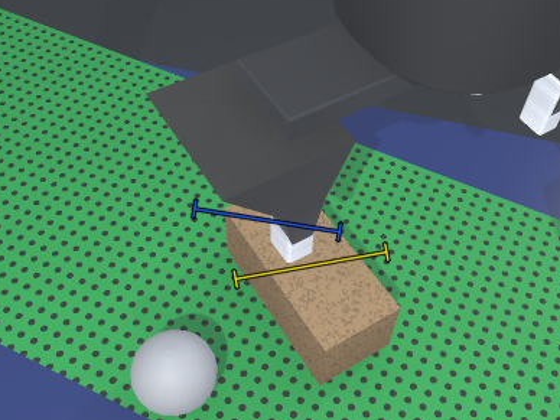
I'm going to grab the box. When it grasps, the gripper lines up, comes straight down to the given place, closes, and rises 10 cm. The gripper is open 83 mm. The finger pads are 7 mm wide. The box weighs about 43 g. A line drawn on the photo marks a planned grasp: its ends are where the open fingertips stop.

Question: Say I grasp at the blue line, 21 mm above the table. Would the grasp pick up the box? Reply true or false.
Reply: false
